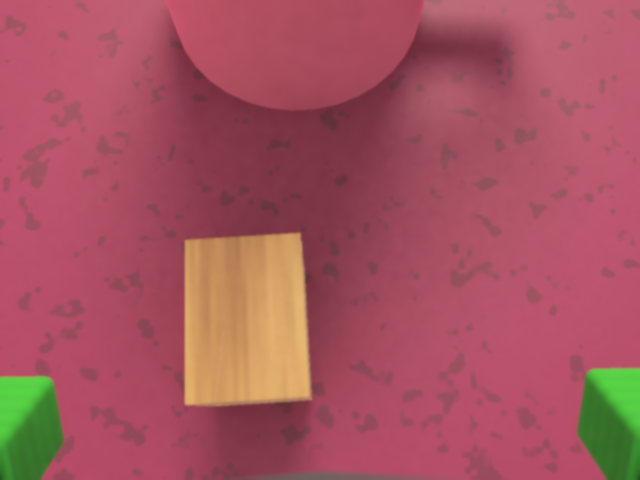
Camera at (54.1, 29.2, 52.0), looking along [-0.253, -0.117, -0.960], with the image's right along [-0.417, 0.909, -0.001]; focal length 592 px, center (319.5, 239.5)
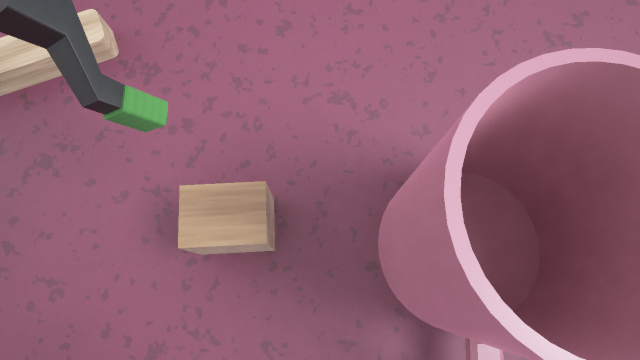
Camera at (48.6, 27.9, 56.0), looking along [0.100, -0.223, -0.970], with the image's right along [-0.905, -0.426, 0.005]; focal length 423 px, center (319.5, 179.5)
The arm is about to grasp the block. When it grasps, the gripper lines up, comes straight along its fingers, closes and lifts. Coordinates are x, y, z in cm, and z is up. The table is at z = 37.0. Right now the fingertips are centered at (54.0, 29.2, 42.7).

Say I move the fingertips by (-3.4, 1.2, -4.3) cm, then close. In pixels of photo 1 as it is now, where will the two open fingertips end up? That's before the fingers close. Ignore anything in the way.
(262, 293) and (599, 289)

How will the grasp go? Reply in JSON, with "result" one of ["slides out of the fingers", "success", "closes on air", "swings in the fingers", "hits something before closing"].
{"result": "hits something before closing"}

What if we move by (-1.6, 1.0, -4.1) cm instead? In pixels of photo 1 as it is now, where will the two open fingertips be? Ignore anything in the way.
(216, 360) and (567, 355)
